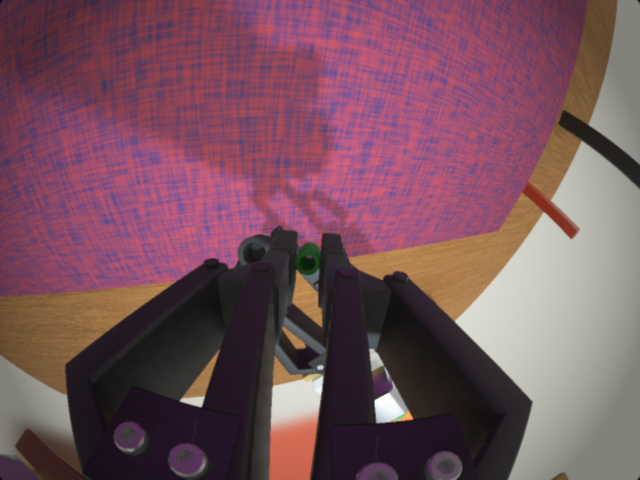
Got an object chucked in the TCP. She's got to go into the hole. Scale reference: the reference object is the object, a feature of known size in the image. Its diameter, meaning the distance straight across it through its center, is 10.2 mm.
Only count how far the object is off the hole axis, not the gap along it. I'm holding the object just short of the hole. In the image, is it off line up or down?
up

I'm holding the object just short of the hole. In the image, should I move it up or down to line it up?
down

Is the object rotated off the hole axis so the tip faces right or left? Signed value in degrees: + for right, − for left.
1.2

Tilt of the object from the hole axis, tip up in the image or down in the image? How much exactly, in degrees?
up, 1.7 degrees
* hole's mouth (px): x=254, y=254
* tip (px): x=310, y=252
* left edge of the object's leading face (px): x=300, y=252
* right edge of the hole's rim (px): x=266, y=254
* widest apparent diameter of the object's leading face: 20 px
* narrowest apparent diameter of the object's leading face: 20 px
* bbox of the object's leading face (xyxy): [300, 242, 320, 262]
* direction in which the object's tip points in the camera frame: [0.00, -0.12, 0.99]
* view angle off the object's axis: 10.2 degrees
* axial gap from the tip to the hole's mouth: 7.7 mm
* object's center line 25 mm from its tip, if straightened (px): x=308, y=261
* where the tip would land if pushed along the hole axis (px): x=310, y=250
